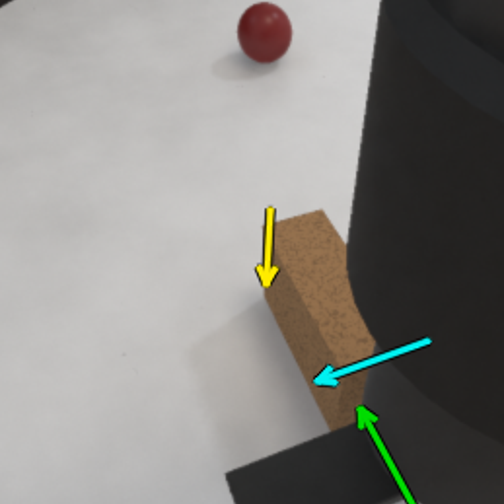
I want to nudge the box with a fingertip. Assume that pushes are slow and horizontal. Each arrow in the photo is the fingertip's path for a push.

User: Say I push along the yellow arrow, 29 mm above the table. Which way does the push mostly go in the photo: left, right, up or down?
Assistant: down

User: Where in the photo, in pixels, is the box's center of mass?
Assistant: (327, 318)

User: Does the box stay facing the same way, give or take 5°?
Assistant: No
